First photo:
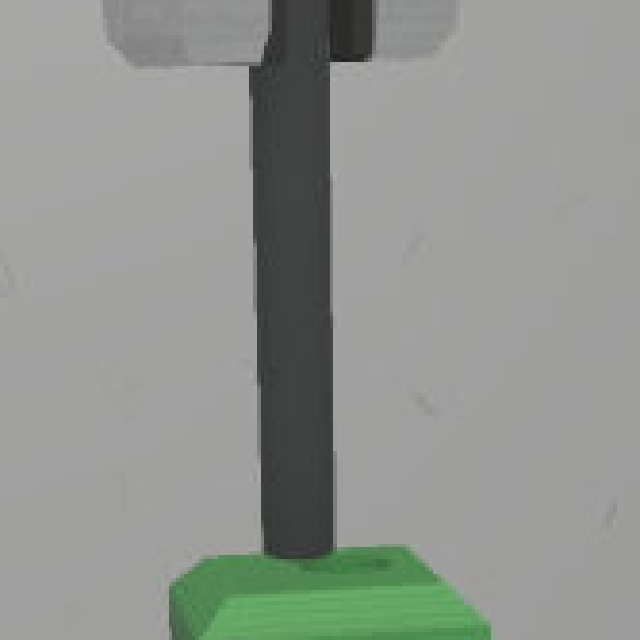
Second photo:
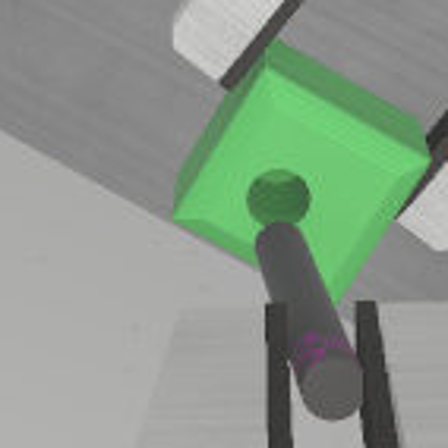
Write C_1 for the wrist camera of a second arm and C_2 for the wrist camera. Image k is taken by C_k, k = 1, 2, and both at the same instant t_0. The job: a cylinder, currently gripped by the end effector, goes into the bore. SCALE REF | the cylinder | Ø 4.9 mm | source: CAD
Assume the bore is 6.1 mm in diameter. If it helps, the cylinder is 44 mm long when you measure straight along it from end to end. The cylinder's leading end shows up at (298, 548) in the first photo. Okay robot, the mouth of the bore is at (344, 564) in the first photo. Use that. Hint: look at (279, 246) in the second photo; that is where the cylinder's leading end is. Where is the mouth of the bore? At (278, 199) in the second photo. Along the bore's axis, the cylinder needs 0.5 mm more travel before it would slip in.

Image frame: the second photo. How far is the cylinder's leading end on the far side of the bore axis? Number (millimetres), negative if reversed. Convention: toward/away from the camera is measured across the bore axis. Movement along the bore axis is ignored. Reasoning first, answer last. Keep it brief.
The second photo: tip at (279, 246), bore at (278, 199)
The first photo: tip at (298, 548), bore at (344, 564)
Let g be the gap along the axis, d the offset away from the second photo's camera, and s the offset to the right in the second photo
s ≈ -0.1 mm
In the second photo it looks 4.5 mm out along the axis: 0.33 g + 0.94 d = 4.5
In the first photo it looks 1.1 mm out along the axis: 0.98 g + 0.14 d - 0.13 s = 1.1
Solving: g = 0.4 mm, d = 4.6 mm
Answer: 4.6

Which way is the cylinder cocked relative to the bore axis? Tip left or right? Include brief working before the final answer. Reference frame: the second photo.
Tip at (279, 246)
30 mm back along its center line: (313, 336)
If it were straight, that would be at (285, 374)
The difference has a component of 30.2 px right
At about 12.38 px/mm, that's 30.2 / 12.38 = 2.4 mm
Its rear end leans asin(2.4 / 30) = 5° that way, so its tip points left
Answer: left

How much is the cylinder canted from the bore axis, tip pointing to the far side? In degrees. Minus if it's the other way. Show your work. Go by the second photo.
Tip at (279, 246)
30 mm back along its center line: (313, 336)
If it were straight, that would be at (285, 374)
The difference has a component of 36.1 px to the near side
At about 11.26 px/mm, that's 36.1 / 11.26 = 3.2 mm
Its rear end leans asin(3.2 / 30) = 6° that way, so its tip points to the far side
Answer: 6
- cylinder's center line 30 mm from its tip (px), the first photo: (289, 87)
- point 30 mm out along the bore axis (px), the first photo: (332, 89)
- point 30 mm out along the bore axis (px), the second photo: (283, 320)
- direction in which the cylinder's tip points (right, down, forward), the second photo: [-0.08, -0.25, 0.96]
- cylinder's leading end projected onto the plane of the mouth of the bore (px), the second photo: (279, 244)
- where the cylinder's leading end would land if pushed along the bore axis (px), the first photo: (299, 555)

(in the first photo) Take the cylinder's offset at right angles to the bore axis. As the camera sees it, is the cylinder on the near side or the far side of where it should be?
the far side

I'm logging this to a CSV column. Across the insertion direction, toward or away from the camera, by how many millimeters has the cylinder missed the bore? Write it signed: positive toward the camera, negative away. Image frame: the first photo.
-3.4
